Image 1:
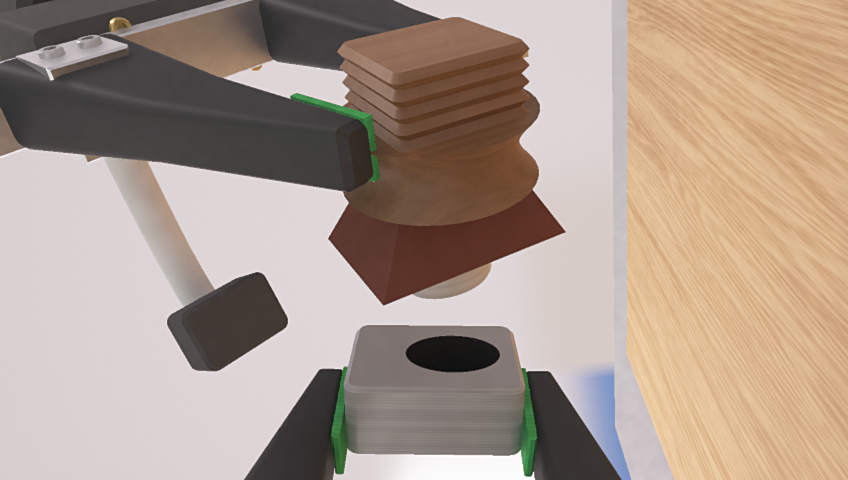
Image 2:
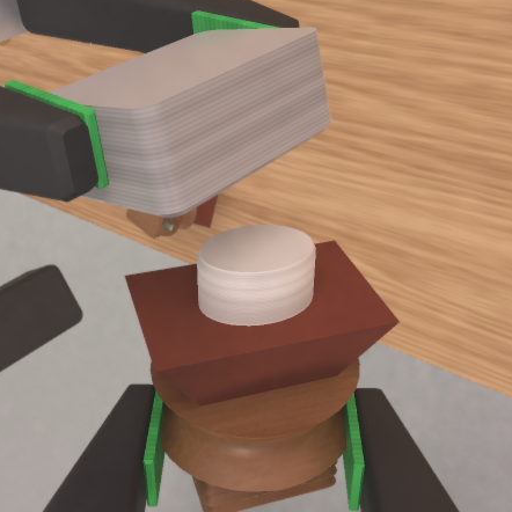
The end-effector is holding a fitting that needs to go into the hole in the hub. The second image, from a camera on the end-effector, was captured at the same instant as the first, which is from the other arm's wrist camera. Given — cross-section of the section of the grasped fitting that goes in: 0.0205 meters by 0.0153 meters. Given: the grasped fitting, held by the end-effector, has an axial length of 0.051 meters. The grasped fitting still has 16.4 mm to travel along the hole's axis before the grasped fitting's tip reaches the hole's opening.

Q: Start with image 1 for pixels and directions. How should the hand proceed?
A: Swing the fitting's back end 4.1° right and 12.4° to the far side, pivoting on its tip. Turn it 29.4° clockwise, as seen from its back end. Move the fitting 1 mm right and 5 mm to the near side. Then push it straight in.
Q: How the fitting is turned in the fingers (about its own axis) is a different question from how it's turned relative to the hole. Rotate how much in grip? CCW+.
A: +18.8°
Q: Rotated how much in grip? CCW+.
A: -18.8°
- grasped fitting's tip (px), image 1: (447, 275)
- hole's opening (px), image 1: (452, 353)
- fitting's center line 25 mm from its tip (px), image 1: (439, 172)
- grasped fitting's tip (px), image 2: (256, 247)
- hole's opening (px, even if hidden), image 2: (221, 151)
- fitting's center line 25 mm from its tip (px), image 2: (255, 361)
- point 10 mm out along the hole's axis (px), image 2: (233, 206)
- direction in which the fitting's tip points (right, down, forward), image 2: [0.00, -0.86, -0.52]
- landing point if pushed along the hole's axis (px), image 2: (236, 157)
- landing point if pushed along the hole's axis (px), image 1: (446, 342)
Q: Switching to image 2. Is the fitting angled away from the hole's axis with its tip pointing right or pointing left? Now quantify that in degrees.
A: 11.4° right
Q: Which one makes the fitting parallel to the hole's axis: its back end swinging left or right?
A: right
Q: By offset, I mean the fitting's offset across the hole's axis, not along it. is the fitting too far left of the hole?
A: no
